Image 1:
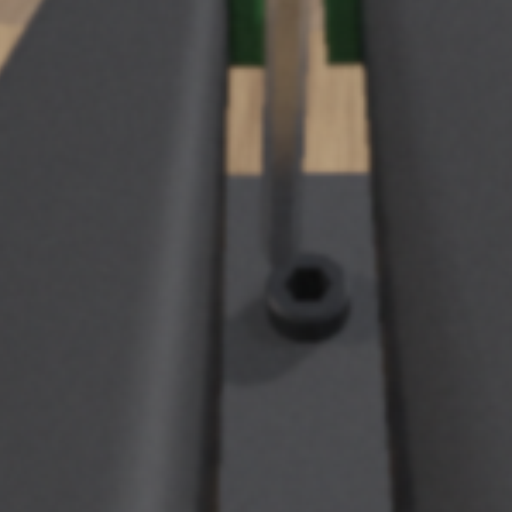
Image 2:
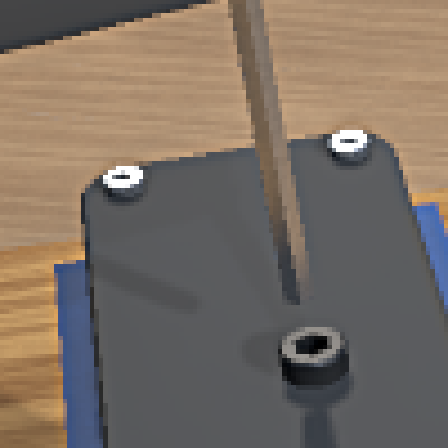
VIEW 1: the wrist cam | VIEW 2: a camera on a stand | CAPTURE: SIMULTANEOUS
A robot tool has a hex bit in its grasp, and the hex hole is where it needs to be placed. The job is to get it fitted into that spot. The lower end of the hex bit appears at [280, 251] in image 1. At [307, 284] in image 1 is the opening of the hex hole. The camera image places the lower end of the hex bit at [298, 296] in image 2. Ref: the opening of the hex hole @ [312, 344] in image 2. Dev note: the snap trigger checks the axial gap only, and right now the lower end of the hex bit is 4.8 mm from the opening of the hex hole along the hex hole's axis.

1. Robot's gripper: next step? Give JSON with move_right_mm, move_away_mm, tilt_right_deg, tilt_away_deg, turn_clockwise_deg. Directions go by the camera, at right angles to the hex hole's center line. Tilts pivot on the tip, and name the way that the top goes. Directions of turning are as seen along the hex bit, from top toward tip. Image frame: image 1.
{"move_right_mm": 2.2, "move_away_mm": 0.5, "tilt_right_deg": -2, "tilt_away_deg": 1, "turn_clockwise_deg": 1}
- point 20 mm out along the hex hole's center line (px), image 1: [304, 115]
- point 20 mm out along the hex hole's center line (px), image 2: [287, 180]
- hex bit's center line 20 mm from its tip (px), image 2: [269, 133]
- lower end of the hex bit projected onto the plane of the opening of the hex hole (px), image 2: [304, 333]
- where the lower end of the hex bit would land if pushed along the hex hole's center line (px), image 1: [281, 289]
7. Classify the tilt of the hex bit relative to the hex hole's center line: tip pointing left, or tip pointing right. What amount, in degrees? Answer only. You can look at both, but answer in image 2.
right, 1 degree
